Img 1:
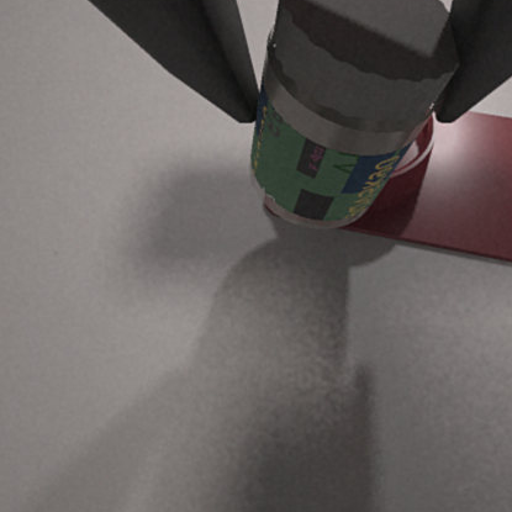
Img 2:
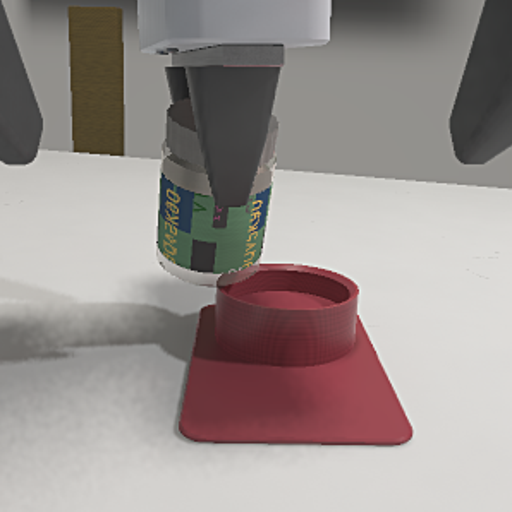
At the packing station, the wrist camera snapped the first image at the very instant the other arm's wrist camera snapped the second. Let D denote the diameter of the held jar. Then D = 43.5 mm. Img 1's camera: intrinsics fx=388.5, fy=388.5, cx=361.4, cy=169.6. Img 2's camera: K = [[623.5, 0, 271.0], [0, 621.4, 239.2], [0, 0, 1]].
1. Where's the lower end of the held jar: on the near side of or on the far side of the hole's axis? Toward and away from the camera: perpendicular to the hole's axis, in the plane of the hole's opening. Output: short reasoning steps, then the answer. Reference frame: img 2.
Img 2: leading end at (208, 258), hole at (287, 284)
Img 1: leading end at (314, 173), hole at (364, 119)
Let g be the gap along the axis, d the offset away from img 2's camera, and s the offset to the right in img 2
s ≈ -33.1 mm
In img 2 it looks 8.7 mm out along the axis: 0.95 g + 0.32 d + 0.02 s = 8.7
In img 1 it looks -16.3 mm across the axis (right is positive): -0.98 d + 0.19 s = -16.3
Solving: g = 6.4 mm, d = 10.2 mm
So: Far side
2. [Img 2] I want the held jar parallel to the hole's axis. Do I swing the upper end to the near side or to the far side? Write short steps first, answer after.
If it were straight, the held jar would be seen about 73° from end-on
It's seen about 57° from end-on
Its upper end leans 73 - 57 = 16° to the near side, so its leading end points to the far side
So: Far side
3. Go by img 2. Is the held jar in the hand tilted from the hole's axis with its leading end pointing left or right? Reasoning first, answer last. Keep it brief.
Leading end at (208, 258)
20 mm back along its center line: (212, 217)
If it were straight, that would be at (209, 212)
The difference has a component of 4.3 px right
At about 2.46 px/mm, that's 4.3 / 2.46 = 1.7 mm
Its upper end leans asin(1.7 / 20) = 5° that way, so its leading end points left
So: Left
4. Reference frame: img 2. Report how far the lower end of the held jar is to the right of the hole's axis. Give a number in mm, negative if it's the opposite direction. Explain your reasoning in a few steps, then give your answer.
Leading end at (208, 258), hole at (287, 284)
Gap along the axis ≈ 6.6 mm
Pushed straight in, it lands at (208, 273)
Its miss has a component of 79.7 px left
Scale that way ≈ 2.4 px/mm
Offset = 79.7 / 2.4 = 33.2 mm
So: -33.2
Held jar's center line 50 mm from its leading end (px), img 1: (359, 60)
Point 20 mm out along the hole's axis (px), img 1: (365, 81)
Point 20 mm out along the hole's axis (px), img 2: (290, 237)
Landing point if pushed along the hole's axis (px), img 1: (316, 183)
